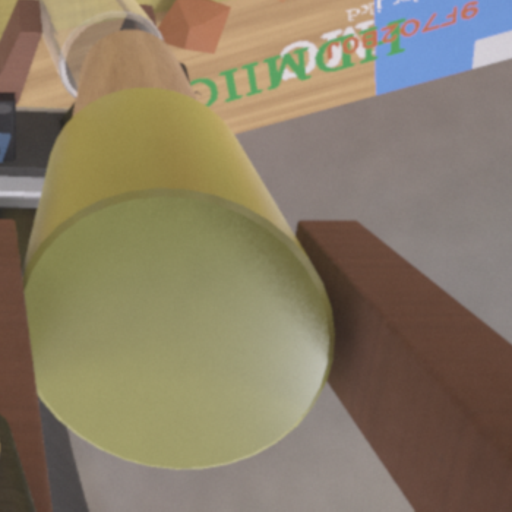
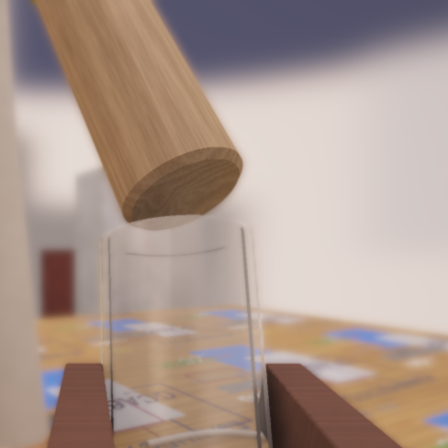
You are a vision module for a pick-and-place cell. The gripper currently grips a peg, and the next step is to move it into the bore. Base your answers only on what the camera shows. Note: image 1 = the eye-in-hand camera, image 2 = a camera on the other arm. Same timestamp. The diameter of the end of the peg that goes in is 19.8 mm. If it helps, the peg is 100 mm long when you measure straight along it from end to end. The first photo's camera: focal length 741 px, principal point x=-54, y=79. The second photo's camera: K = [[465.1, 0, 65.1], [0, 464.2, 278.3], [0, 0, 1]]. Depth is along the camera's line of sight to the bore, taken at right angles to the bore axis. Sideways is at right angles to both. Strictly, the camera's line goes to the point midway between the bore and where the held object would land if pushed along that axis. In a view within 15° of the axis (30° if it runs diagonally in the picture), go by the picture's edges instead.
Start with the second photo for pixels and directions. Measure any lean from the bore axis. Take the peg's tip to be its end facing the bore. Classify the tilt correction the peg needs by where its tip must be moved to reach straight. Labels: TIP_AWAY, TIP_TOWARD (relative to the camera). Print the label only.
TIP_AWAY

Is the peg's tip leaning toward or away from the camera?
It's leaning toward the camera.

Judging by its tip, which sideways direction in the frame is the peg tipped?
Right

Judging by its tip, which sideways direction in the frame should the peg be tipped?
Left

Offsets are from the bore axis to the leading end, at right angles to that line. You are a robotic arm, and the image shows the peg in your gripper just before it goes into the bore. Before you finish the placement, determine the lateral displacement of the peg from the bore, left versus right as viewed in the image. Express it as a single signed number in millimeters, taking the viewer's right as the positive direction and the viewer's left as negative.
+1.9 mm

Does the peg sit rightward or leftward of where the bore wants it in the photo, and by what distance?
Rightward, 1.9 mm

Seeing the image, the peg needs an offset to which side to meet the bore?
The left
